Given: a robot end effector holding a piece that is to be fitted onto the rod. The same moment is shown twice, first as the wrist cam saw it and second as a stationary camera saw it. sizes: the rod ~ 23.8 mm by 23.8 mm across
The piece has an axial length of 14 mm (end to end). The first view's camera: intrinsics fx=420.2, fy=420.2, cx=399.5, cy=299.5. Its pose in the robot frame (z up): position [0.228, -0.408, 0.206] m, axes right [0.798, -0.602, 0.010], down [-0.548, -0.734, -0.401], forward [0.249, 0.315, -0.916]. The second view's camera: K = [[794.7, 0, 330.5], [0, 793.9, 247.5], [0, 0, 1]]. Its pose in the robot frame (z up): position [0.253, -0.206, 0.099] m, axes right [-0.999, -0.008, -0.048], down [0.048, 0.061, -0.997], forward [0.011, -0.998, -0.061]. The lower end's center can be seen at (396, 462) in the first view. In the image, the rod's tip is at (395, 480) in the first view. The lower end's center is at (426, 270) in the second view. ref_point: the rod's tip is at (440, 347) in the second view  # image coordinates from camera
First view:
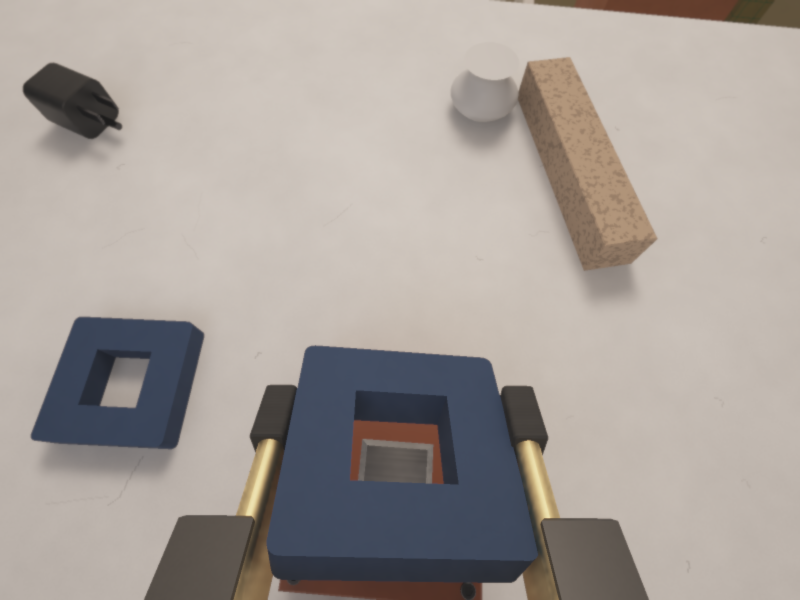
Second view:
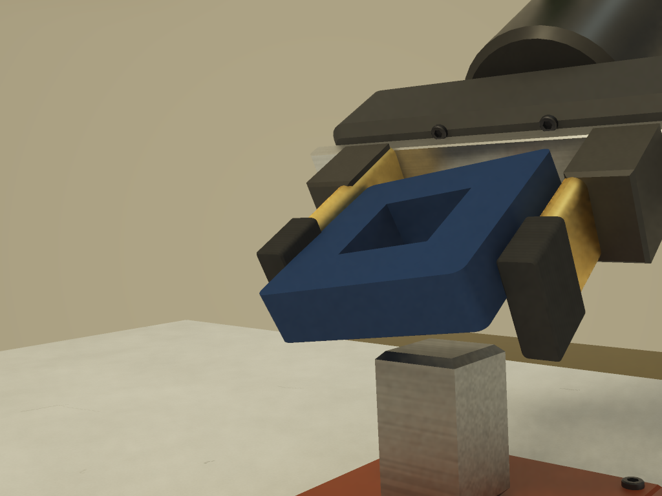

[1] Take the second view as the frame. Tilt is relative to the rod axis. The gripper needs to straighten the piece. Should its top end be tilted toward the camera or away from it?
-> away

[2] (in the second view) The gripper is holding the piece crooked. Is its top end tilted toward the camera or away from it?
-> toward

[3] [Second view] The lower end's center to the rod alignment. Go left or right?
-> Right

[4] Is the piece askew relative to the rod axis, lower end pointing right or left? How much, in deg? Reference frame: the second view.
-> Right, 19°

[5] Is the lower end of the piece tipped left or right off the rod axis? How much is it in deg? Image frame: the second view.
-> Right, 19°

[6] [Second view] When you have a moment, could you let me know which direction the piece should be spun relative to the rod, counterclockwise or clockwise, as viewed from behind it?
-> Clockwise

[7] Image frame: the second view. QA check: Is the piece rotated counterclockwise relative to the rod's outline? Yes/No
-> Yes

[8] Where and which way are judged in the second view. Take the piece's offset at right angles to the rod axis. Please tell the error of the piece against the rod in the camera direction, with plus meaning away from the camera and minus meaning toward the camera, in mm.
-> -4 mm

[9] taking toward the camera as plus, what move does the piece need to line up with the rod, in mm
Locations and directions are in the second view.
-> -4 mm
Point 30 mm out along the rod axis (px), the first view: (394, 479)
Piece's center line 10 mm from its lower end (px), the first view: (401, 442)
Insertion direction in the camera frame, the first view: [-0.01, 0.40, 0.92]
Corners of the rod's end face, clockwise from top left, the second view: (385, 350), (430, 338), (494, 344), (451, 358)
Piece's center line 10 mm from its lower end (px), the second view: (411, 236)
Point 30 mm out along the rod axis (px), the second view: (435, 230)
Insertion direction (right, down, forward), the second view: [0.05, 1.00, 0.06]
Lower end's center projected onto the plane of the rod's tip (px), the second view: (430, 350)
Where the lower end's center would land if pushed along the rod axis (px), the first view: (396, 465)

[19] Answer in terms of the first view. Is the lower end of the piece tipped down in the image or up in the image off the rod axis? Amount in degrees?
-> Down, 26°

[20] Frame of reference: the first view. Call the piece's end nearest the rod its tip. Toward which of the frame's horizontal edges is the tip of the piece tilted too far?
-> Toward the bottom edge

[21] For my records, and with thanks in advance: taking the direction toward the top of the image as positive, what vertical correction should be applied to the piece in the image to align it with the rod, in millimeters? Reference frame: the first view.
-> -4 mm

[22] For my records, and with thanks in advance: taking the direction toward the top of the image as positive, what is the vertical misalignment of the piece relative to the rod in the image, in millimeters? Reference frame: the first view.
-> +4 mm
